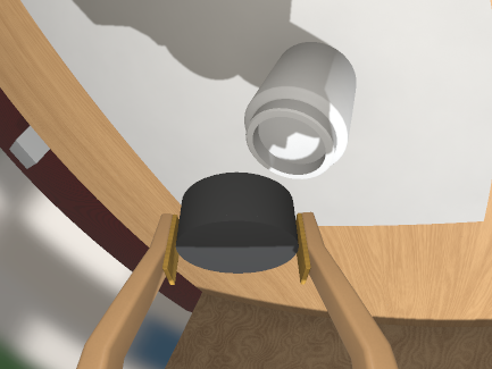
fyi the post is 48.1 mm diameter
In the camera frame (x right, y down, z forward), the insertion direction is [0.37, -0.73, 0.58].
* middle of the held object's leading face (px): (237, 208)
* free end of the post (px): (288, 148)
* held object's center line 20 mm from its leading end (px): (237, 245)
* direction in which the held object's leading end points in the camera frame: [0.00, -0.78, 0.62]
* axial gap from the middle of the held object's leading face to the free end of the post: 36.4 mm
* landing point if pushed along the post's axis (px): (262, 157)
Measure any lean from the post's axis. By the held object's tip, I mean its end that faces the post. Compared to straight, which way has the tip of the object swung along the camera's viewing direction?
Away from the camera
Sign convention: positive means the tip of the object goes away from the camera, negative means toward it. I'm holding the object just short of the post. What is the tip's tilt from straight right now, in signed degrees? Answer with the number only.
5
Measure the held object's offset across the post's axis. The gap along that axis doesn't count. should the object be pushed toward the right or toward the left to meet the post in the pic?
toward the right
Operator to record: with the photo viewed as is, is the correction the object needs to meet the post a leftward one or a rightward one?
Rightward
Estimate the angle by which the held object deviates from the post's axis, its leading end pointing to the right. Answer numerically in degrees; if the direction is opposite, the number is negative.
-21
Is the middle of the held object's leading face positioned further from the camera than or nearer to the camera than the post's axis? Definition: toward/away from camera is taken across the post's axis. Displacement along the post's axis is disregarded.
further
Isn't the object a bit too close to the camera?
No
